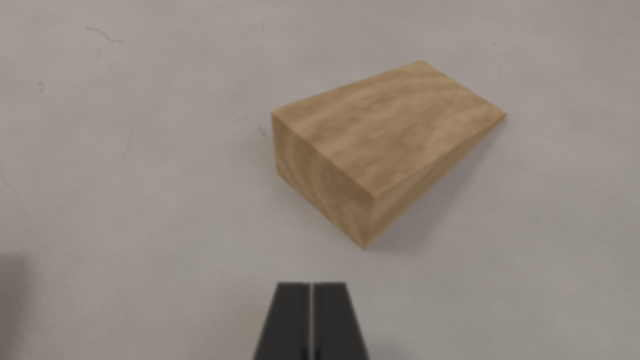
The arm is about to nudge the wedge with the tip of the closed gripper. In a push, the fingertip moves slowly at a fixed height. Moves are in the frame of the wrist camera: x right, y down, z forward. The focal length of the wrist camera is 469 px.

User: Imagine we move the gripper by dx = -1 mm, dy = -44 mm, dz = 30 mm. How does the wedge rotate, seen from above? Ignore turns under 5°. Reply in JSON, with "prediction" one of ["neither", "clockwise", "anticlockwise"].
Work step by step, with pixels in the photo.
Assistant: The push goes from (311, 335) to (308, 133).
In the photo, it goes mostly up.
The center of mass is at (380, 142). Projected to the push's height, it's at (385, 114).
The push's line passes left of the center of mass.
Pushing up, left of the center of mass, turns it clockwise.
Answer: {"prediction": "clockwise"}

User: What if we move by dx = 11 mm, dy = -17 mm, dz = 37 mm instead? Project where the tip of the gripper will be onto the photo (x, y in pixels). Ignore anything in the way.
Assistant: (351, 231)

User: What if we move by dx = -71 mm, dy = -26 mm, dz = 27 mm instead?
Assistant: (37, 200)

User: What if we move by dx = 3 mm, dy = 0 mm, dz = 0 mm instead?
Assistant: (325, 335)

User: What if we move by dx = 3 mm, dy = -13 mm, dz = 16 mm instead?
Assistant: (324, 259)

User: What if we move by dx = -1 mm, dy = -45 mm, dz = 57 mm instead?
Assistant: (311, 138)
